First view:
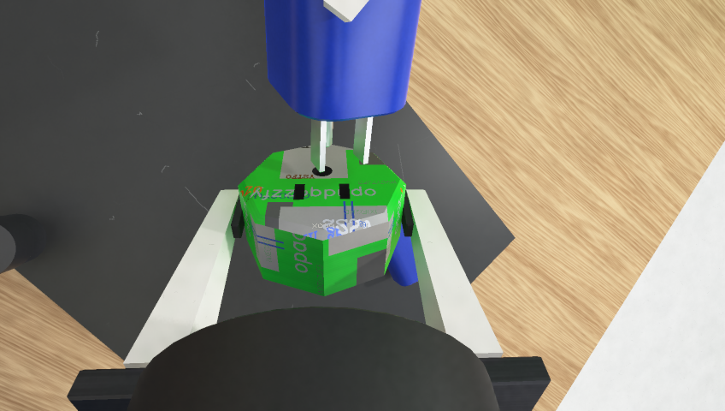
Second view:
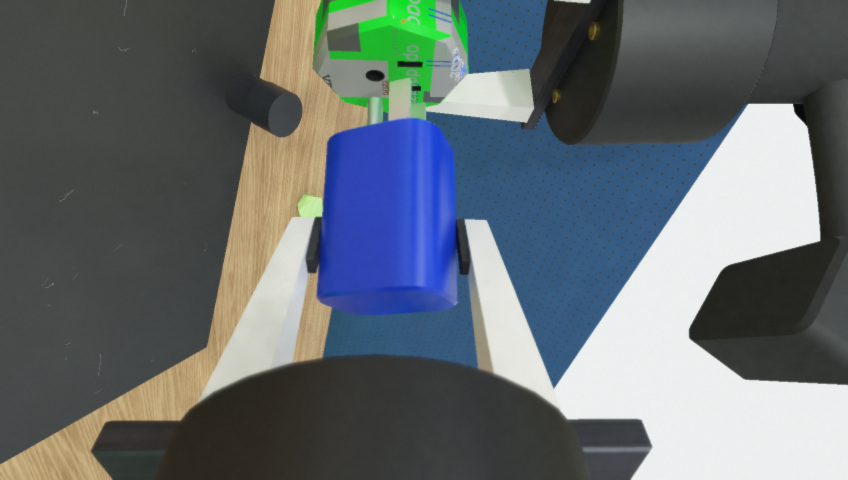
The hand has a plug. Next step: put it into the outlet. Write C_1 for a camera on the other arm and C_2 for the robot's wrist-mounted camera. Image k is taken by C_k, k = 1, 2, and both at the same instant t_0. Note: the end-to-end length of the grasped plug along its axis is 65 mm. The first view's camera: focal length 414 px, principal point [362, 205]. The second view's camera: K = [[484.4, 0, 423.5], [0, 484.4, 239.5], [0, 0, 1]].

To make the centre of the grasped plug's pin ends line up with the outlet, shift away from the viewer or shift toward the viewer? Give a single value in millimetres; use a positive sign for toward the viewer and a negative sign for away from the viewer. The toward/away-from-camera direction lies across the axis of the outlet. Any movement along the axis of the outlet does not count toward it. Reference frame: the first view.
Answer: 0.0
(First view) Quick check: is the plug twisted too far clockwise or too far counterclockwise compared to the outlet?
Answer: counterclockwise
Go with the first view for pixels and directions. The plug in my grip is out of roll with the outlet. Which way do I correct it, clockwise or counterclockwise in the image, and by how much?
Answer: Clockwise, by 23°.
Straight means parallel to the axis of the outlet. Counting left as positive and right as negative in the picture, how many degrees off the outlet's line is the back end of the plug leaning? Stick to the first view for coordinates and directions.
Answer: -3°
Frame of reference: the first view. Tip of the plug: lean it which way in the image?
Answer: Right
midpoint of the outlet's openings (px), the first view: [322, 181]
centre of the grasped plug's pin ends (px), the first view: [331, 154]
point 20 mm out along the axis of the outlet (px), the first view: [320, 117]
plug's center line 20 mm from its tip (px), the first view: [335, 84]
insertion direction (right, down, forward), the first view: [-0.04, 0.80, 0.59]
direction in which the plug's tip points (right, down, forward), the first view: [-0.09, 0.80, 0.59]
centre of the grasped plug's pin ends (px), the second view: [392, 96]
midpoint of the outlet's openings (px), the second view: [393, 76]
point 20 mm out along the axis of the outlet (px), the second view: [392, 132]
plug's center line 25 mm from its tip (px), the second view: [391, 169]
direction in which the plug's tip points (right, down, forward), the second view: [0.00, -0.95, 0.33]
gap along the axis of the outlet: 9.1 mm
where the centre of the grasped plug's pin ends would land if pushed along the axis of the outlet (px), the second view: [393, 70]
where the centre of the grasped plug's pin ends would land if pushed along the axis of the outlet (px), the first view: [332, 181]
